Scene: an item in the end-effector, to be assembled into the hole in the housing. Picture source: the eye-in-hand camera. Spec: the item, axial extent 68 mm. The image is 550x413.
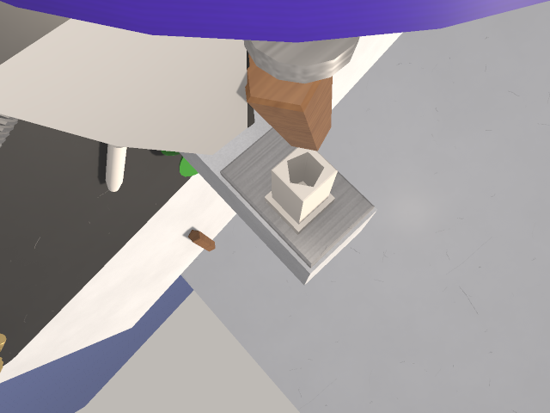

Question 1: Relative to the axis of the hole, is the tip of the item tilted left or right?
Right
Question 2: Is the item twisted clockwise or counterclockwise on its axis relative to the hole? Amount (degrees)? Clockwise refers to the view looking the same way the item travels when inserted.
1° clockwise
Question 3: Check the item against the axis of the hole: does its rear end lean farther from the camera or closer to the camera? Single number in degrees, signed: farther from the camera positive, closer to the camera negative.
-21
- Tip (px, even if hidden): (308, 130)
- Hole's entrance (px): (304, 169)
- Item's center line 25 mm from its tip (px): (303, 117)
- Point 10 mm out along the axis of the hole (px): (306, 157)
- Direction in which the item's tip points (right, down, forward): [0.12, -0.05, 0.99]
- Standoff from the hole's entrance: 21.5 mm
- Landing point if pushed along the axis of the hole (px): (303, 161)
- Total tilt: 21°
